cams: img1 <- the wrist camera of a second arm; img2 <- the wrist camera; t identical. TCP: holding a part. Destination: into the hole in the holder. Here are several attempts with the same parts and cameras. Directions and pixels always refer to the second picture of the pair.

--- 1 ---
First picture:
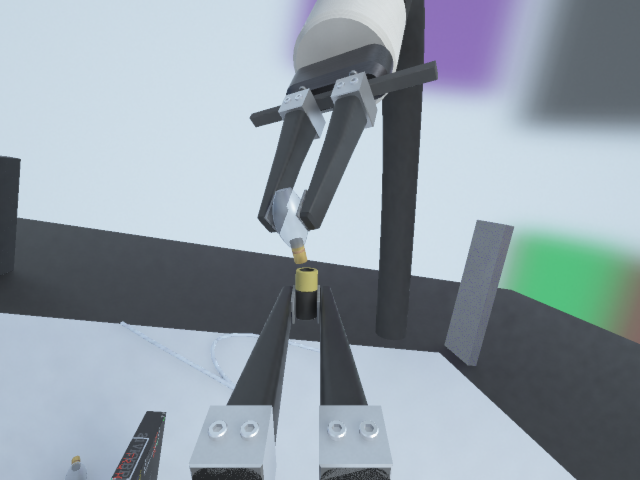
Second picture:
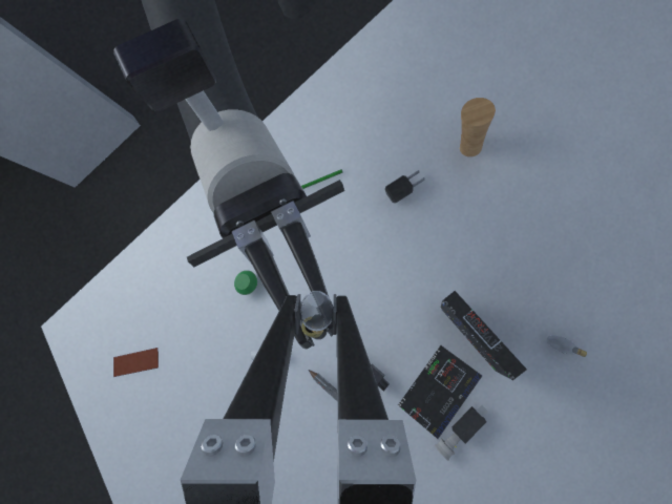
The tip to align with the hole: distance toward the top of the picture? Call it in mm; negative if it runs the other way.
1.6
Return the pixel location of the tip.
(317, 328)

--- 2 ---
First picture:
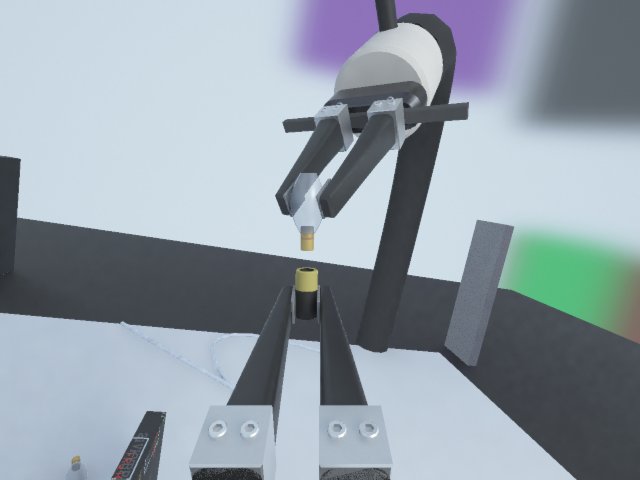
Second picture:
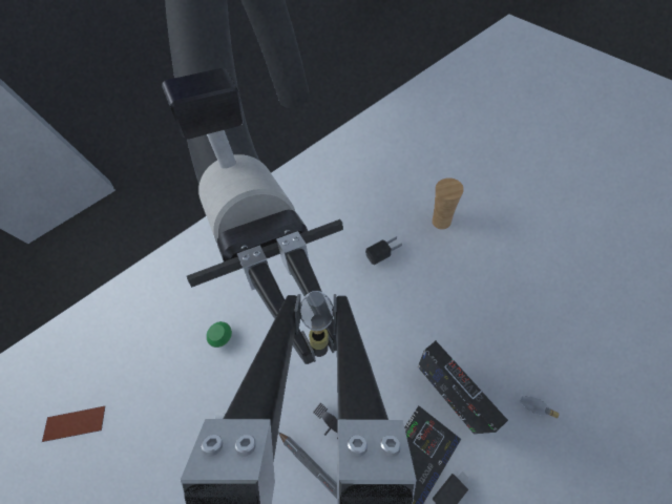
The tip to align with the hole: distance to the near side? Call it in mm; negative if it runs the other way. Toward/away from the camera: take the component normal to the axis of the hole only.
0.0
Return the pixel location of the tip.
(317, 328)
